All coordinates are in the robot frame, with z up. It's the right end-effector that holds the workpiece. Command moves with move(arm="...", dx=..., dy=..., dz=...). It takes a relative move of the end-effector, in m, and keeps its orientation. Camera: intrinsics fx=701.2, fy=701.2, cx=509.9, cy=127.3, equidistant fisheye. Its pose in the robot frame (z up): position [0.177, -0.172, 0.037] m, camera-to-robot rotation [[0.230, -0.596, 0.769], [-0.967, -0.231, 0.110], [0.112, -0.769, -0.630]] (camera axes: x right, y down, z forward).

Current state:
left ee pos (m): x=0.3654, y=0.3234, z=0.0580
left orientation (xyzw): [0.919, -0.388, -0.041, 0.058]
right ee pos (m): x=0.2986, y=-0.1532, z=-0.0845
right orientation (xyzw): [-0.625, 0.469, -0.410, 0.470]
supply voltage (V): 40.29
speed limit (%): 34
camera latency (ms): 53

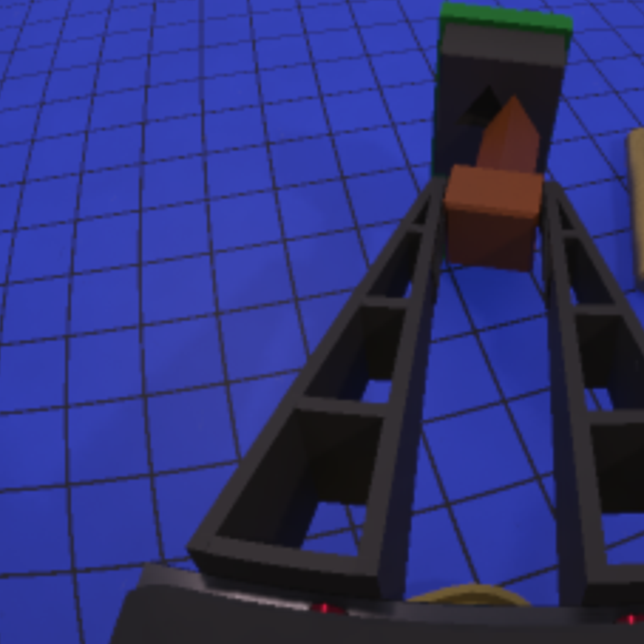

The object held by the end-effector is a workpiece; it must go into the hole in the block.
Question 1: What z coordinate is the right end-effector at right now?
-0.0845 m
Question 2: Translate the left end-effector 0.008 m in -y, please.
move(arm="left", dx=0.0000, dy=-0.0080, dz=0.0000)
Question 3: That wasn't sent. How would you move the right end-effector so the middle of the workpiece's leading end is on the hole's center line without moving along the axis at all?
move(arm="right", dx=-0.0015, dy=0.0074, dz=-0.0017)
